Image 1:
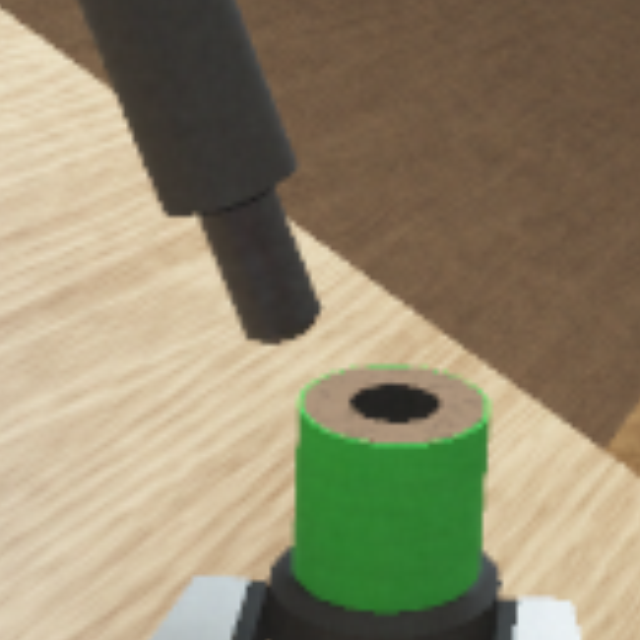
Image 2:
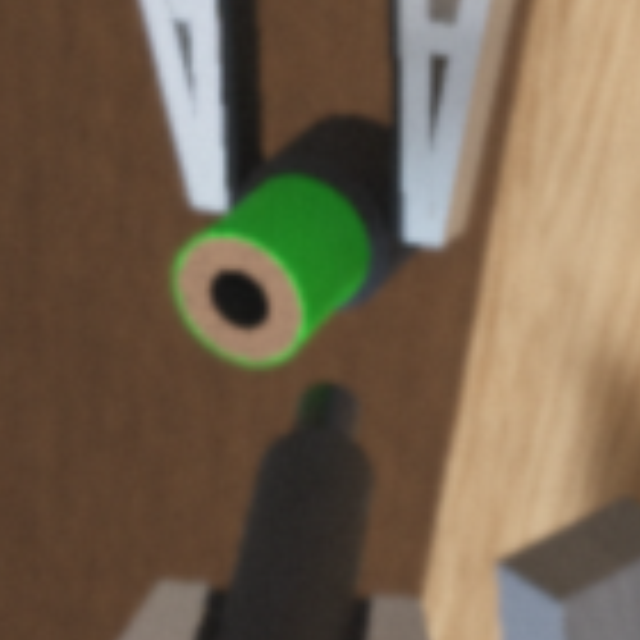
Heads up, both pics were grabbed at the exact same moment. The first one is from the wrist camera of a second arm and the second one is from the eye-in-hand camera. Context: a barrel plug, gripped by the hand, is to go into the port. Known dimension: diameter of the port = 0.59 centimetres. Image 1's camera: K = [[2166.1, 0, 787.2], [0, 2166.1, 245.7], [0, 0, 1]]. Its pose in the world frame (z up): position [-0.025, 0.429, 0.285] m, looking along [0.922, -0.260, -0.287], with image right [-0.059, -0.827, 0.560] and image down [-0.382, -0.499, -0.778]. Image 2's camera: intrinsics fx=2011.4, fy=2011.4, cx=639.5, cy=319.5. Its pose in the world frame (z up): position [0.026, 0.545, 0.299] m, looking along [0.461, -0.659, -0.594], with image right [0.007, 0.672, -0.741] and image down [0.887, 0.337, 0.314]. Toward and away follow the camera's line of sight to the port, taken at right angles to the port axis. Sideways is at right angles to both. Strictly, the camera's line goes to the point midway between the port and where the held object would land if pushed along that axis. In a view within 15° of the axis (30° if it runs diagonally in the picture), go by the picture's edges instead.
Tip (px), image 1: (287, 331)
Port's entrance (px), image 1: (395, 403)
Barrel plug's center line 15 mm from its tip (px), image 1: (209, 131)
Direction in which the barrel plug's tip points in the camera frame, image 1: [0.27, 0.90, 0.35]
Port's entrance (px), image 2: (239, 299)
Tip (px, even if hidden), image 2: (330, 404)
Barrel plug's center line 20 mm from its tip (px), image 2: (303, 542)
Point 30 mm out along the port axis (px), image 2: (31, 485)
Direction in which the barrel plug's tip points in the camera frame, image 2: [-0.03, -0.49, 0.87]
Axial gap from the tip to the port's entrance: 0.09 cm
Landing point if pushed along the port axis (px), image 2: (335, 399)
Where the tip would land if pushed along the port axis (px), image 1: (287, 343)

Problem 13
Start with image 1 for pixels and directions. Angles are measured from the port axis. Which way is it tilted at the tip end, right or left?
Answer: right

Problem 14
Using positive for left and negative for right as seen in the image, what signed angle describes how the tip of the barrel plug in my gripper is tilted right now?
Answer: -21.5°

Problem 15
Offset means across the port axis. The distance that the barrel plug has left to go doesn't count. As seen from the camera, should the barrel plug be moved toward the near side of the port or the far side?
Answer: near

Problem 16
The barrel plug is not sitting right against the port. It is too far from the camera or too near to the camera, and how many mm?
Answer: Too far from the camera, by 9.2 mm.
